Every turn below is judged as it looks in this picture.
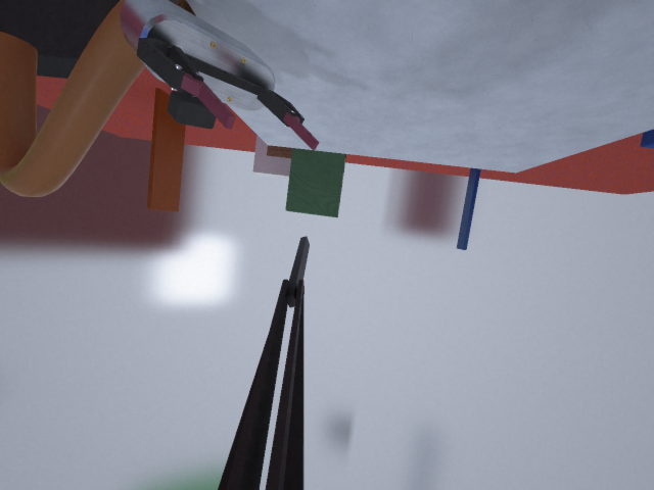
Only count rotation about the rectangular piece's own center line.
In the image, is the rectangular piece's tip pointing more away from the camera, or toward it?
Away
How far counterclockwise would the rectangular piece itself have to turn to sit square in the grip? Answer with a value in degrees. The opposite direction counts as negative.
-16
